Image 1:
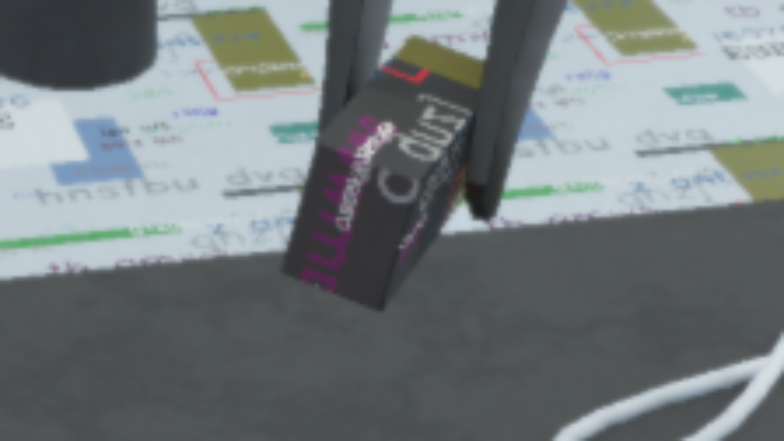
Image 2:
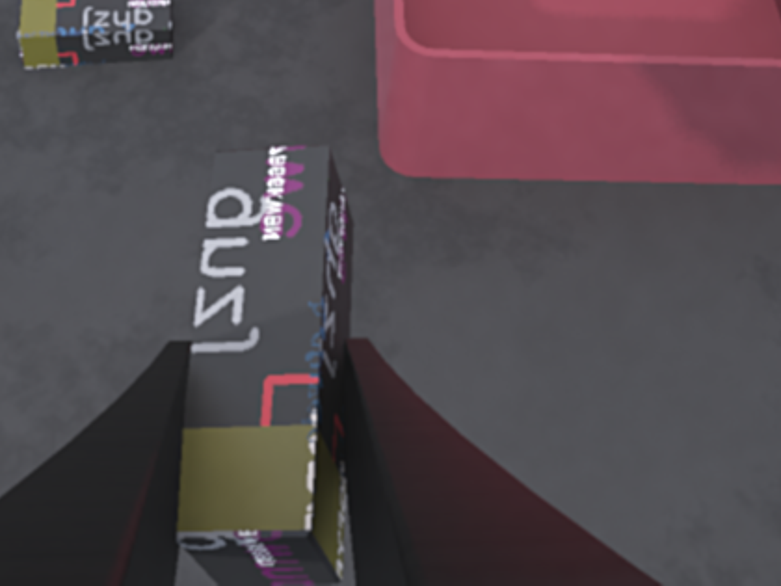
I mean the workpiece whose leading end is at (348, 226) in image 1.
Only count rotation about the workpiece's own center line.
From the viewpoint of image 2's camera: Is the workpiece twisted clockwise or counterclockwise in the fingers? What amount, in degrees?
12.0° counterclockwise
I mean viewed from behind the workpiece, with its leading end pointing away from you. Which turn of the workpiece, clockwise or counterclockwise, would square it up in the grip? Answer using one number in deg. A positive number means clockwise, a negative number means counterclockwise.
12.0
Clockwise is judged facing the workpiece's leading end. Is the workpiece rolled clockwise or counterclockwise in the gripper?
Clockwise
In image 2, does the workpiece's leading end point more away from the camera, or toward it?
Away
